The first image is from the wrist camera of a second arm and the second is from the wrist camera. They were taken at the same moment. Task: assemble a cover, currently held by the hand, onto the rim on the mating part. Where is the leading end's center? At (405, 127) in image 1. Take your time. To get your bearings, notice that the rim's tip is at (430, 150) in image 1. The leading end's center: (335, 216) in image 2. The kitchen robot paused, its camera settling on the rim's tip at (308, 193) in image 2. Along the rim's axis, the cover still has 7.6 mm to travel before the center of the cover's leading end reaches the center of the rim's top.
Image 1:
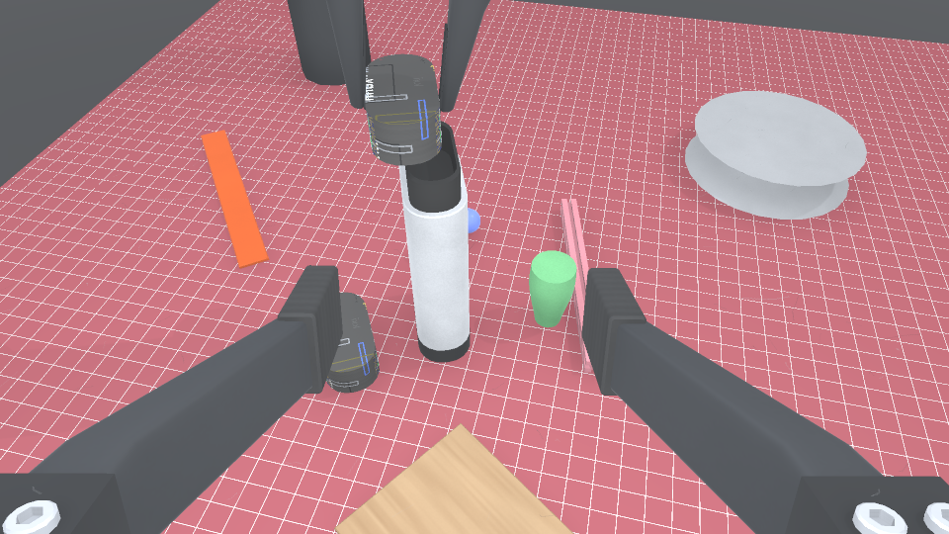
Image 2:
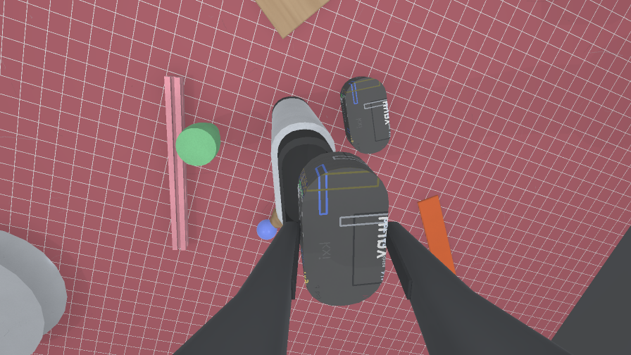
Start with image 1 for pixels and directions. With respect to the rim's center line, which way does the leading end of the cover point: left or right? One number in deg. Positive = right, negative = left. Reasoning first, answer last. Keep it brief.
Leading end at (405, 127)
20 mm back along its center line: (401, 86)
If it were straight, that would be at (401, 86)
The difference has a component of 0.0 px left
At about 2.43 px/mm, that's 0.0 / 2.43 = 0.0 mm
Its back end leans asin(0.0 / 20) = 0° that way
Answer: 0
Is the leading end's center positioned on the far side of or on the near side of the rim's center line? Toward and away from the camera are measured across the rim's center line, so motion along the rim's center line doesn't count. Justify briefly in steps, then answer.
Image 1: leading end at (405, 127), rim at (430, 150)
Image 2: leading end at (335, 216), rim at (308, 193)
Let g be the gap along the axis, d the offset away from image 1's camera, and s the offset to the right in image 1
s ≈ -10.1 mm
In image 1 it looks 10.3 mm out along the axis: 0.81 g + 0.59 d + 0.01 s = 10.3
In image 2 it looks 11.6 mm out along the axis: 0.39 g + 0.9 d - 0.2 s = 11.6
Solving: g = 7.4 mm, d = 7.4 mm
Answer: Far side
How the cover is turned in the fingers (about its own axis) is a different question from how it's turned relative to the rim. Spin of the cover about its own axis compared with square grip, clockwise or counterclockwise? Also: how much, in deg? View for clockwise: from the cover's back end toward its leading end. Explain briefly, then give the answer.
Across its leading end, its midline runs from (371, 130) to (438, 125)
Square in the fingers, that would run from (371, 129) to (438, 125)
So it's rolled about 1° counterclockwise
Answer: 1° counterclockwise
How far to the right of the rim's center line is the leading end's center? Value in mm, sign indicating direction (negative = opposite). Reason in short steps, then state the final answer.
Leading end at (405, 127), rim at (430, 150)
Gap along the axis ≈ 7.6 mm
Pushed straight on, it lands at (406, 142)
Its miss has a component of 22.9 px left
Scale that way ≈ 2.27 px/mm
Offset = 22.9 / 2.27 = 10.1 mm
Answer: -10.1
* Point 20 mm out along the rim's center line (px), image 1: (427, 110)
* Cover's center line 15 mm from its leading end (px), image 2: (342, 234)
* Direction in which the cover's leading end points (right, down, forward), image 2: [-0.12, -0.33, 0.94]
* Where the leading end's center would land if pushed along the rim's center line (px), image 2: (332, 208)
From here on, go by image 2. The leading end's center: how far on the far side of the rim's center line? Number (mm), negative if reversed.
+10.0
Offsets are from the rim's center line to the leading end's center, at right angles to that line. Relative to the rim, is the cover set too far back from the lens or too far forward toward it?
Too far back from the lens, 10.0 mm.
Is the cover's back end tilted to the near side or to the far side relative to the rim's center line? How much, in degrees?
0°
